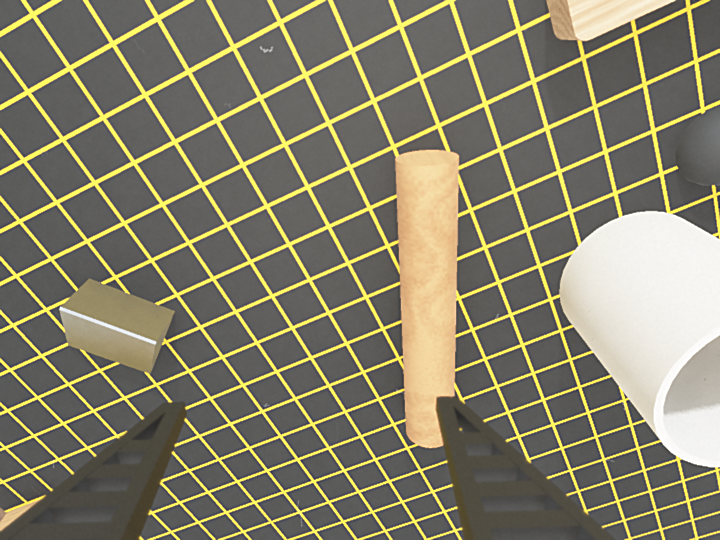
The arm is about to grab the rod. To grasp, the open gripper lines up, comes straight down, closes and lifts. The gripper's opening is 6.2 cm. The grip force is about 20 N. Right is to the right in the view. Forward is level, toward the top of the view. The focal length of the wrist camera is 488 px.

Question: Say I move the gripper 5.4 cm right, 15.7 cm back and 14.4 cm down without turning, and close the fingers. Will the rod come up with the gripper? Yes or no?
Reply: No

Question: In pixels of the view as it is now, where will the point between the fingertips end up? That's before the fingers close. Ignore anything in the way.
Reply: (418, 435)

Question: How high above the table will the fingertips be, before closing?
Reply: 1.3 cm

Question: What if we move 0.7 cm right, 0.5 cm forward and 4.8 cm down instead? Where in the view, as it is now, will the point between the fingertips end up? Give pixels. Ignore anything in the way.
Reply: (339, 295)

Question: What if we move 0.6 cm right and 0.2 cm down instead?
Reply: (336, 398)
